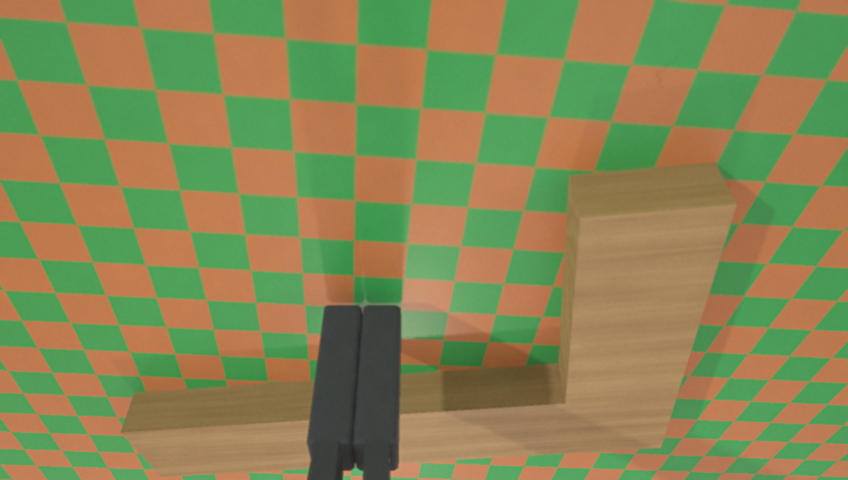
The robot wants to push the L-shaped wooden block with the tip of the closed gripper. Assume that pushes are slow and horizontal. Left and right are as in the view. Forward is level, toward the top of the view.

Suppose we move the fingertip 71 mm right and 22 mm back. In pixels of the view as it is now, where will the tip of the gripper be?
(682, 377)

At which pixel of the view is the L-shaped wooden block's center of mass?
(458, 388)

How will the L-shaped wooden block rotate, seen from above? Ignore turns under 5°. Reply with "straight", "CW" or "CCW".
CW
